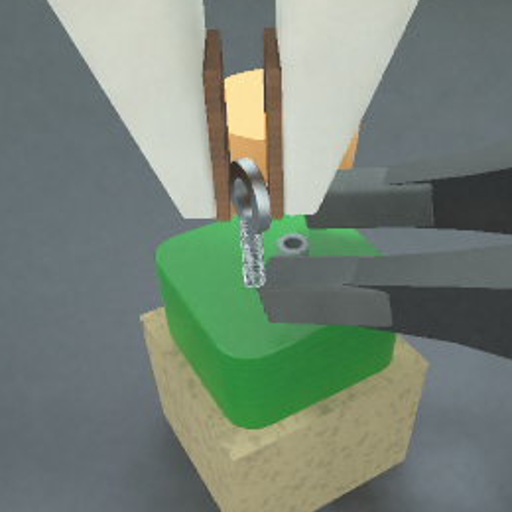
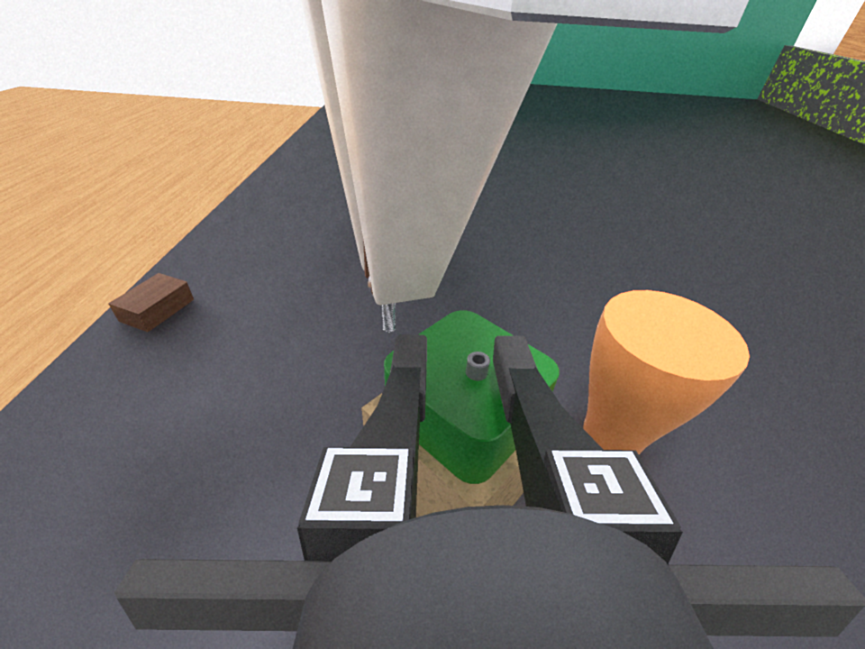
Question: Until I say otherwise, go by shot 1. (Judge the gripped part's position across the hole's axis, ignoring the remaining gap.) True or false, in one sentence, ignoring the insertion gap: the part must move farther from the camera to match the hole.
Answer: True, it must move farther from the camera.
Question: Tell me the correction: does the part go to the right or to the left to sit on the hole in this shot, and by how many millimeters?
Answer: To the right, 8 millimeters
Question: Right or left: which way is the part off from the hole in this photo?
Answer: It's off to the left.
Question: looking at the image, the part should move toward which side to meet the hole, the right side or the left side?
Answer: the right side
